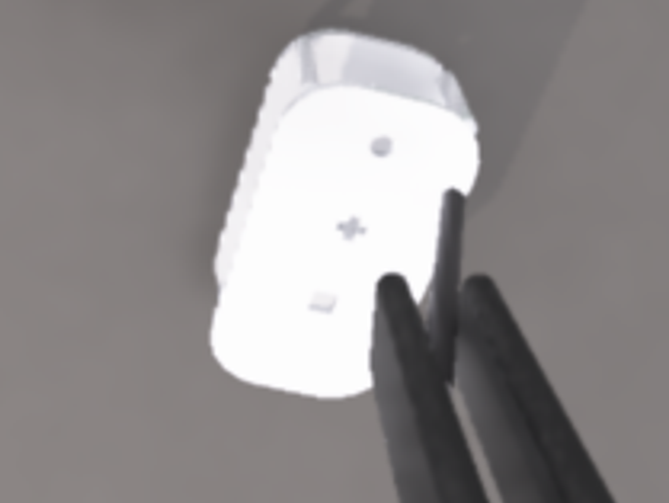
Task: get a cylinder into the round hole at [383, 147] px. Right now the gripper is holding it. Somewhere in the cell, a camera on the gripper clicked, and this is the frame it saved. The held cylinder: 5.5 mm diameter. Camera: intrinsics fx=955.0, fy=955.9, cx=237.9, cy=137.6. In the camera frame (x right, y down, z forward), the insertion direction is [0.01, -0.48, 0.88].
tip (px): [452, 197]
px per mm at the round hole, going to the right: 4.1
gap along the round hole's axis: 24.3 mm

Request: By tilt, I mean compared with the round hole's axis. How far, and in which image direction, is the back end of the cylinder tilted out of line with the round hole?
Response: 11° to the left

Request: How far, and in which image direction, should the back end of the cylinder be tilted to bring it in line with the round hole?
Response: 11° to the right

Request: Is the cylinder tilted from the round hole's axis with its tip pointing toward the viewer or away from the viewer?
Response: away

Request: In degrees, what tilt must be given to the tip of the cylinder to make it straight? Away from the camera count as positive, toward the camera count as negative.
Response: -8°
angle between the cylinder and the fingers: 15°
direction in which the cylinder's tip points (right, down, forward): [0.24, -0.41, 0.88]
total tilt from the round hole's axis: 14°
